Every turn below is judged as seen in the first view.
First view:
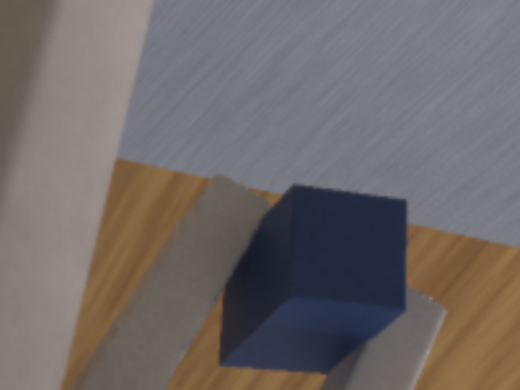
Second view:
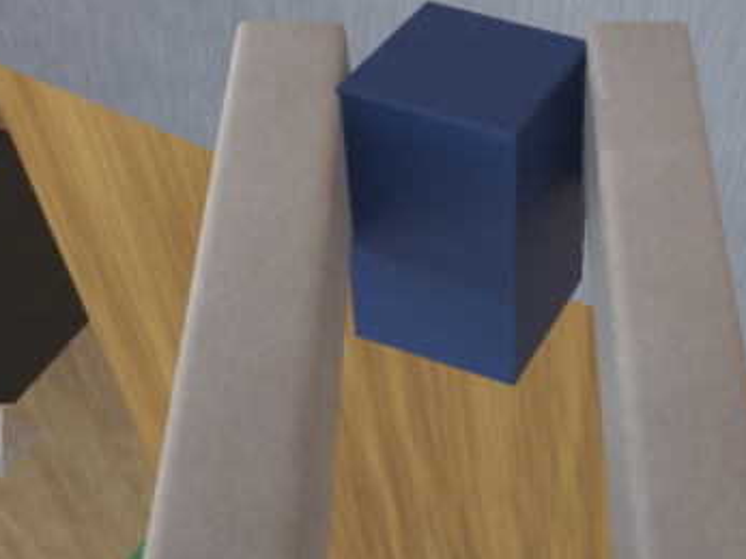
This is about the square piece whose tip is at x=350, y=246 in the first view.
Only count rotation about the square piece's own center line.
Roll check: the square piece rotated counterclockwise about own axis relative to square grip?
Yes
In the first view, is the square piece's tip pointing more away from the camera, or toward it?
Toward
